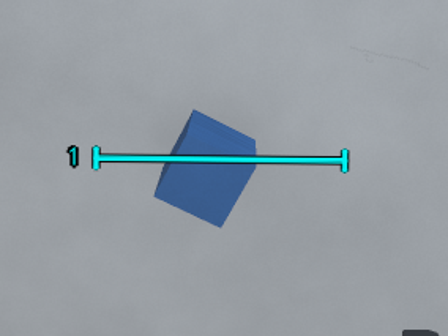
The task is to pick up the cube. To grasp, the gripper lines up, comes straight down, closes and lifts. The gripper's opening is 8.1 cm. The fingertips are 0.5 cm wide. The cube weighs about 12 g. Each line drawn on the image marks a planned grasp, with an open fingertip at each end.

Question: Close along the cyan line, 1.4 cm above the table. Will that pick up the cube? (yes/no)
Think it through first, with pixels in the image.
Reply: Open fingertips: (96, 157) and (344, 160)
Way in: clear.
The fingers overlap it by 1.0 cm from their tips.
Width at the pads: 2.8 cm
Once gripped, the pads press on it about 10° from head-on.
Weight: about 12 g
Center of mass: (206, 167), 0.4 cm horizontally from the middle of where it's gripped
The pads can hold that.
Answer: yes
